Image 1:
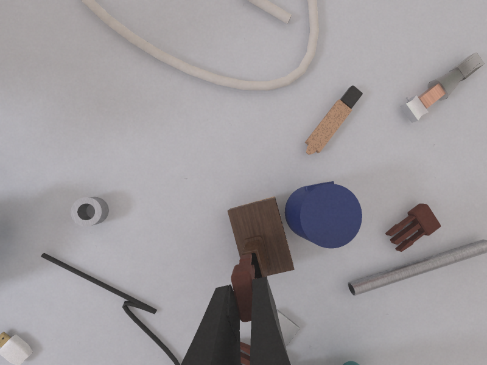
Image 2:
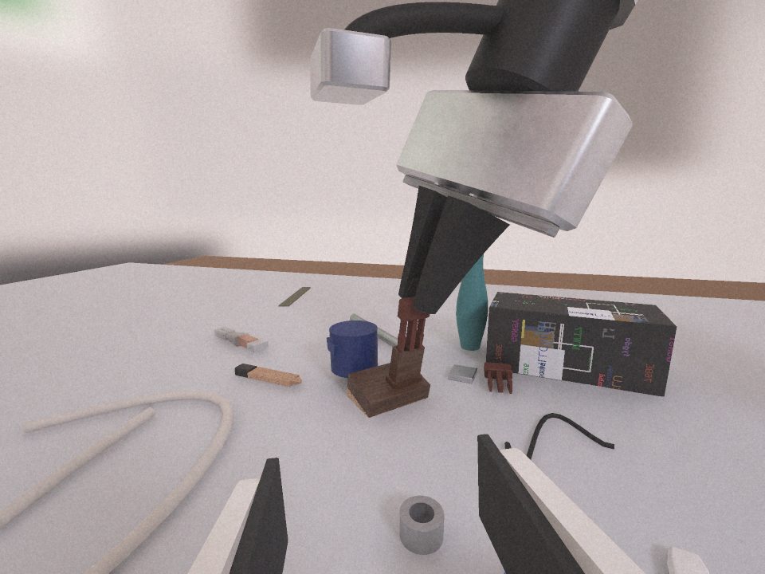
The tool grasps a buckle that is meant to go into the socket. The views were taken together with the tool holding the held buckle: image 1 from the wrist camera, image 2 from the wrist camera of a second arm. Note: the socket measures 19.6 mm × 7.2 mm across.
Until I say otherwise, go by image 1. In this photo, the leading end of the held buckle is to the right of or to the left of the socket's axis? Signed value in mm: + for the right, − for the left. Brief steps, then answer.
Leading end at (249, 268), socket at (254, 269)
Gap along the axis ≈ 0.3 mm
Pushed straight in, it lands at (249, 268)
Its miss has a component of 5.0 px to the left
Scale that way ≈ 1.68 px/mm
Offset = 5.0 / 1.68 = 3.0 mm
Answer: -3.0

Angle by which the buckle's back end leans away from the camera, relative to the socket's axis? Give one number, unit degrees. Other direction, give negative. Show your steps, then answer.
Leading end at (249, 268)
30 mm back along its center line: (246, 288)
If it were straight, that would be at (243, 289)
The difference has a component of 1.0 px nearer to the camera
At about 2.01 px/mm, that's 1.0 / 2.01 = 0.5 mm
Its back end leans asin(0.5 / 30) = 1° that way, so its leading end points further from the camera
Answer: -1

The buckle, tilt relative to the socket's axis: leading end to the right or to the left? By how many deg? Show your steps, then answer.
Leading end at (249, 268)
30 mm back along its center line: (246, 288)
If it were straight, that would be at (243, 289)
The difference has a component of 2.2 px to the right
At about 2.07 px/mm, that's 2.2 / 2.07 = 1.1 mm
Its back end leans asin(1.1 / 30) = 2° that way, so its leading end points to the left
Answer: 2° left
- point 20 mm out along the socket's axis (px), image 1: (251, 282)
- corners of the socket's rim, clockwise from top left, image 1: (244, 255), (255, 252), (264, 284), (252, 286)
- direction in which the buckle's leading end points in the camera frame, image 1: [0.08, -0.02, 1.00]
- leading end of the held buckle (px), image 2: (409, 348)
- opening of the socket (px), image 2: (408, 346)
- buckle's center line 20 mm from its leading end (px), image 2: (412, 324)
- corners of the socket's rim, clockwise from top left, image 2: (395, 346), (417, 341), (422, 346), (400, 351)
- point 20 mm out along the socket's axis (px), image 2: (412, 322)
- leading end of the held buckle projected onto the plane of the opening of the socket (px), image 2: (409, 348)
